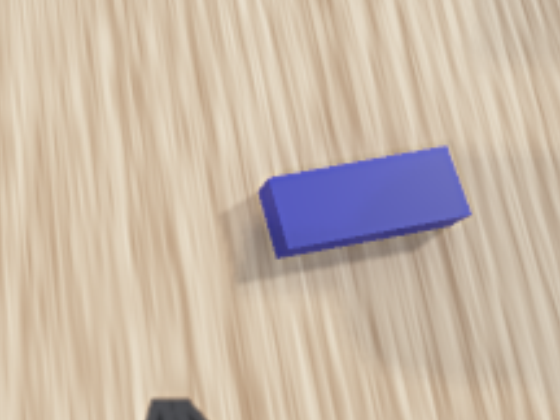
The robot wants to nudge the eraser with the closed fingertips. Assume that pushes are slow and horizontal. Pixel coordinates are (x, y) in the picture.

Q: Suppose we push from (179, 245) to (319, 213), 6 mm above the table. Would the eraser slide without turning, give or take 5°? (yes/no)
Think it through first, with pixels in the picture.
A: In the picture, it goes mostly right.
The center of mass is at (361, 202).
The push's line passes through the center of mass.
Pushing right, through the center of mass, slides it with almost no turn.
Answer: yes
